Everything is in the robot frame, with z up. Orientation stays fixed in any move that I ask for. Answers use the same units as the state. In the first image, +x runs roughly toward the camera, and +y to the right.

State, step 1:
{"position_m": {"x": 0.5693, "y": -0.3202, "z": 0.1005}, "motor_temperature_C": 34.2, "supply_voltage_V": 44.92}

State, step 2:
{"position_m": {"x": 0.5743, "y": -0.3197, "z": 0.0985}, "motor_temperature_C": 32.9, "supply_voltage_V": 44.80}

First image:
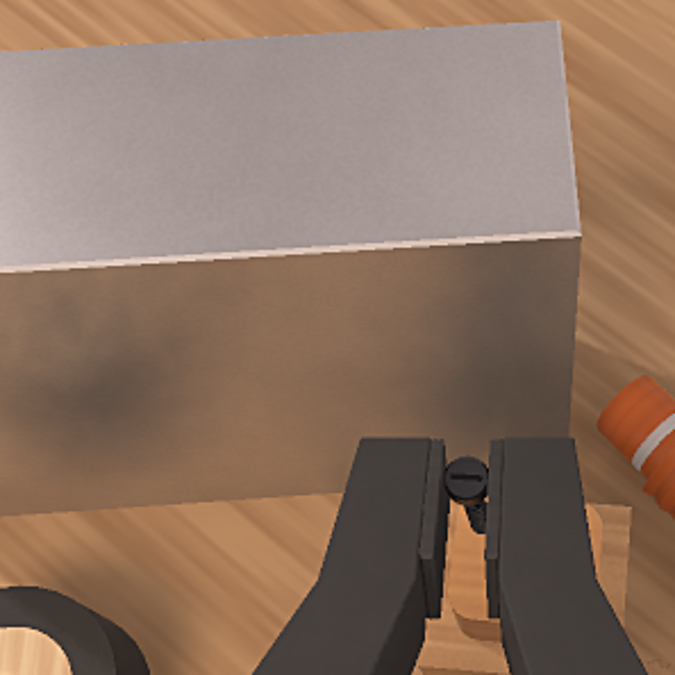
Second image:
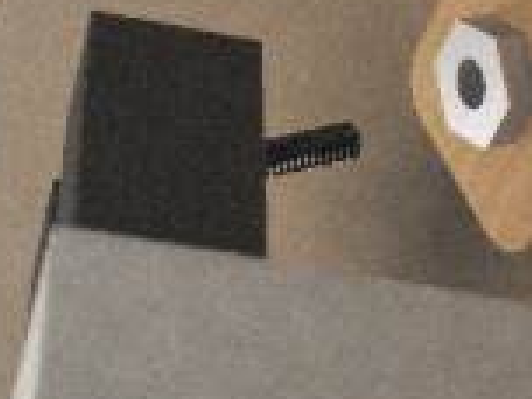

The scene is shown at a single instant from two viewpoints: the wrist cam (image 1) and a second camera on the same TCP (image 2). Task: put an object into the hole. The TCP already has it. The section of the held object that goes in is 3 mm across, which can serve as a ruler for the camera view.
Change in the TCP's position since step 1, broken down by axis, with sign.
{"x": 0.0050, "y": 0.0005, "z": -0.0020}
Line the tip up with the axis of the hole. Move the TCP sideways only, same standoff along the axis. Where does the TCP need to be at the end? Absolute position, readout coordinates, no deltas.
{"x": 0.5760, "y": -0.3134, "z": 0.0985}
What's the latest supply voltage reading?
44.80 V
